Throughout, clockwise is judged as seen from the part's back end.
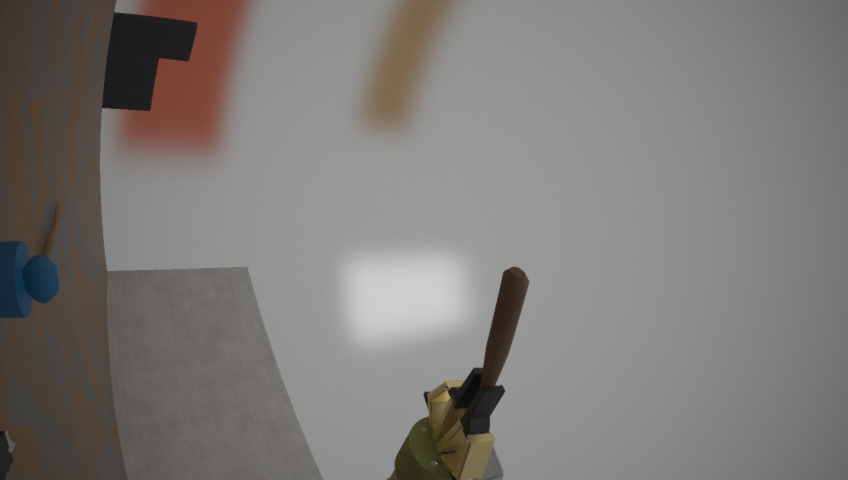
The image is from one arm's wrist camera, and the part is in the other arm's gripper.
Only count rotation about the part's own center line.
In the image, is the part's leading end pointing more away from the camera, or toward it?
Toward

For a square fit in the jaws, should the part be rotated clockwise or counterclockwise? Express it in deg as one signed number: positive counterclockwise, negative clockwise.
14
